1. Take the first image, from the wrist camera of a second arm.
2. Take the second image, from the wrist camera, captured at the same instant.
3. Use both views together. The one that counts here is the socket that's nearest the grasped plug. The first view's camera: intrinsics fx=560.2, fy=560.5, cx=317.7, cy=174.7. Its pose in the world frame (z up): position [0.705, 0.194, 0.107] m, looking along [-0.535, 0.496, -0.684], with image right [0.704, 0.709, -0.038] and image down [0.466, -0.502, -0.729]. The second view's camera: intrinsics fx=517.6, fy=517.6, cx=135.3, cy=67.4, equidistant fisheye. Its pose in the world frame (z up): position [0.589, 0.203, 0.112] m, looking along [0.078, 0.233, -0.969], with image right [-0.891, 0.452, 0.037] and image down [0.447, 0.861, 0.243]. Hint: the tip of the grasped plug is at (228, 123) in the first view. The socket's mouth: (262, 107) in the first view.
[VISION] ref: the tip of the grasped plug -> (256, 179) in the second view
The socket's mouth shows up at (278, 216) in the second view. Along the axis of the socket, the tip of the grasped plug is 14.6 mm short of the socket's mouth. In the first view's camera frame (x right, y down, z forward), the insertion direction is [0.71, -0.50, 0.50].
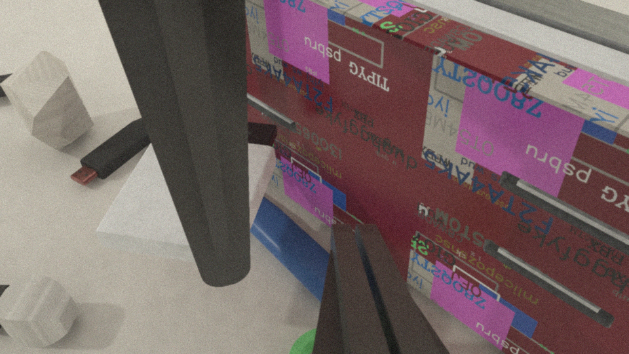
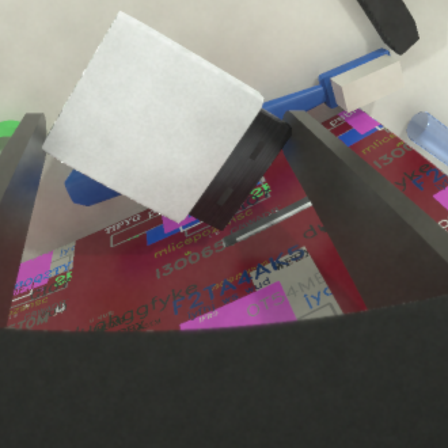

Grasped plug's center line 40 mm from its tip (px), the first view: (178, 221)
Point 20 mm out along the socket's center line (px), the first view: (213, 135)
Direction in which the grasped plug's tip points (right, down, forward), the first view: [0.22, -0.70, 0.68]
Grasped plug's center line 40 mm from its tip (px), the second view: (115, 101)
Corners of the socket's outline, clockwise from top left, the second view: (221, 238), (329, 184), (335, 192), (224, 248)
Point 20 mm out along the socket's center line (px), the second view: (251, 156)
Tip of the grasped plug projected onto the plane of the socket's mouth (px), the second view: (276, 223)
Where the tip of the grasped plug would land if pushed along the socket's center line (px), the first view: (264, 103)

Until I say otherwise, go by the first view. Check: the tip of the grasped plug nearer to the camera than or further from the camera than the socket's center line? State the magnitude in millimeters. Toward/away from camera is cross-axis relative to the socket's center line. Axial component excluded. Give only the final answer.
Nearer, 2.5 mm

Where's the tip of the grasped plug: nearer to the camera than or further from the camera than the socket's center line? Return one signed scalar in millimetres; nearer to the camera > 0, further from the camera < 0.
2.5

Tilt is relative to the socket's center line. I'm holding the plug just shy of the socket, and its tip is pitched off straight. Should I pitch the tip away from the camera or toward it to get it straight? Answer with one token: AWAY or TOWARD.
TOWARD

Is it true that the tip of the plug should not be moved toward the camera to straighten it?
No

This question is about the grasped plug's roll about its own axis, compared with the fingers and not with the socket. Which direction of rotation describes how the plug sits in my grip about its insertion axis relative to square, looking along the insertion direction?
Clockwise

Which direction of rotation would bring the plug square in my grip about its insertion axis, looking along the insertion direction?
Counterclockwise

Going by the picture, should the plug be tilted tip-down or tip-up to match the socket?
tip-down

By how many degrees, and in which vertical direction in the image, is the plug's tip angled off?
22.7° up
